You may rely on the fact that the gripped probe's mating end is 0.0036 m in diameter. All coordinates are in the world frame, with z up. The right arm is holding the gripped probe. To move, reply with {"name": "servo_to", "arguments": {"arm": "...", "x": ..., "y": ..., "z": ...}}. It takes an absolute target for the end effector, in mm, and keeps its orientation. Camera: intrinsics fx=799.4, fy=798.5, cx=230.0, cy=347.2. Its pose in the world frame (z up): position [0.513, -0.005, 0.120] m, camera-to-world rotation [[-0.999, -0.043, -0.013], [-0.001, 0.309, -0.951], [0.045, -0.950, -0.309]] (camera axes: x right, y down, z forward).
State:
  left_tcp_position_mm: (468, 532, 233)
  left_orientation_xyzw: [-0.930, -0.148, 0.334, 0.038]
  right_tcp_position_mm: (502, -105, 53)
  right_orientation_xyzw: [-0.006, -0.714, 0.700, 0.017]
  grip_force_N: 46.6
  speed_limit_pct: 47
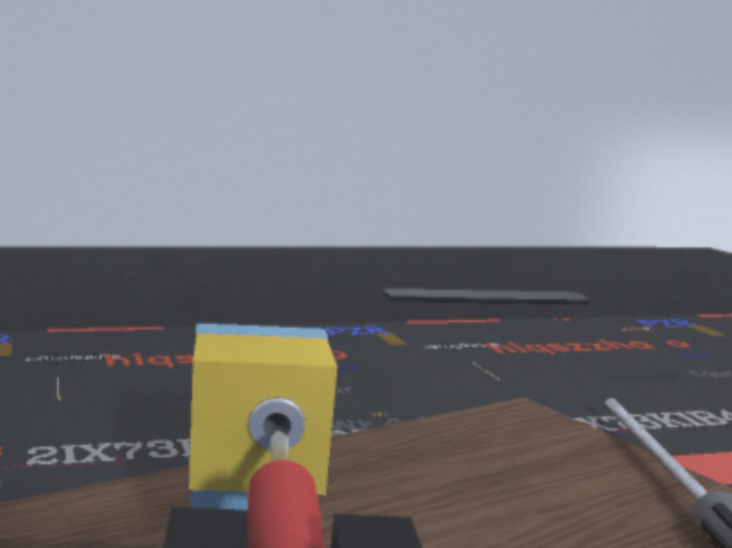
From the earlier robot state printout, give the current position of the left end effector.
(468, 532, 233)
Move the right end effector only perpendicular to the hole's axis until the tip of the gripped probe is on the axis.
{"name": "servo_to", "arguments": {"arm": "right", "x": 502, "y": -105, "z": 52}}
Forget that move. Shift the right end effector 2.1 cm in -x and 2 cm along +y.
{"name": "servo_to", "arguments": {"arm": "right", "x": 481, "y": -85, "z": 53}}
